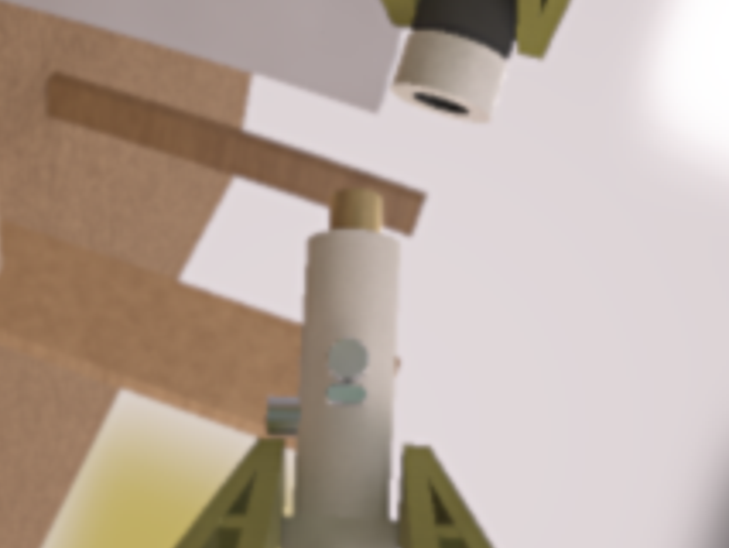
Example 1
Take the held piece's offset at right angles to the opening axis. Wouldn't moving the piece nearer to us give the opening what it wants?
Yes
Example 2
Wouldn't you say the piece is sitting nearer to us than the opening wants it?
No
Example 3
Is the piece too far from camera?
Yes
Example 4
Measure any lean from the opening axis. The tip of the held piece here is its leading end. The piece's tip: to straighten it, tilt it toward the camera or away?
Toward, by 13°.
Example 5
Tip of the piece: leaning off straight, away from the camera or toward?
Away
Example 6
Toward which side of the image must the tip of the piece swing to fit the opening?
Right
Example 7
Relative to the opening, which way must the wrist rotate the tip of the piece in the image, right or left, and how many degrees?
Right, 14 degrees
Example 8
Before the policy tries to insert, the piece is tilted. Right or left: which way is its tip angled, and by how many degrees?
Left, 14 degrees
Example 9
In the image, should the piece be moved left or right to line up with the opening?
Right
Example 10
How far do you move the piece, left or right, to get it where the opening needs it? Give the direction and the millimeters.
6.5 mm right
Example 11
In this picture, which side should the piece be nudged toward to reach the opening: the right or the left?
It should be nudged toward the right.
